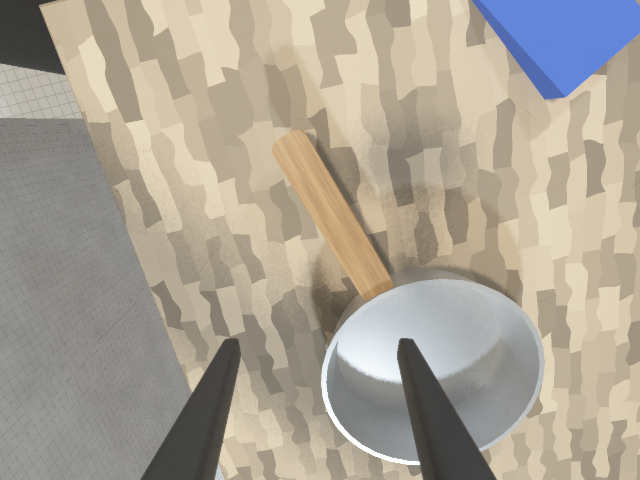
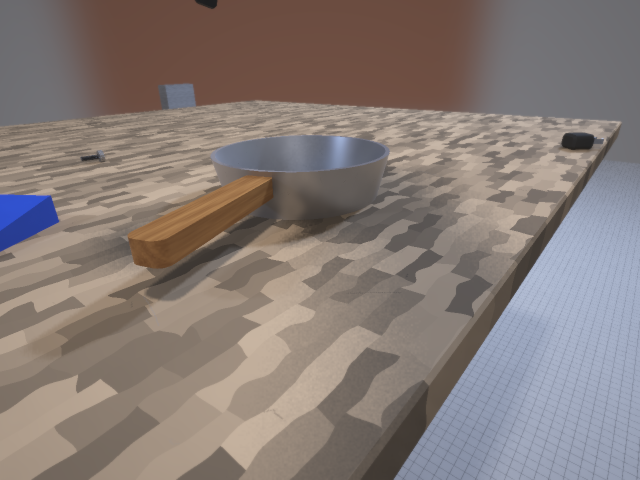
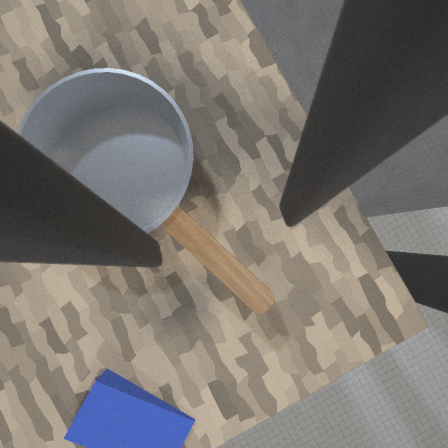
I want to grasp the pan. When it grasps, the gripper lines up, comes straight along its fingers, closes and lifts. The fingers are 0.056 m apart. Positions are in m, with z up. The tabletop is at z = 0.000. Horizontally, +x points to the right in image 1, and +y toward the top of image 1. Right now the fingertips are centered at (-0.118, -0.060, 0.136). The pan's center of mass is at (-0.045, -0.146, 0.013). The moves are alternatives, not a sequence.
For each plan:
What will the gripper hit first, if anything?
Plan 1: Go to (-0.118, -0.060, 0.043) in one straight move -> Nothing
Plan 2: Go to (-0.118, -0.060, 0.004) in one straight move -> The pan
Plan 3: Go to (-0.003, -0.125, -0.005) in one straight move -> The pan
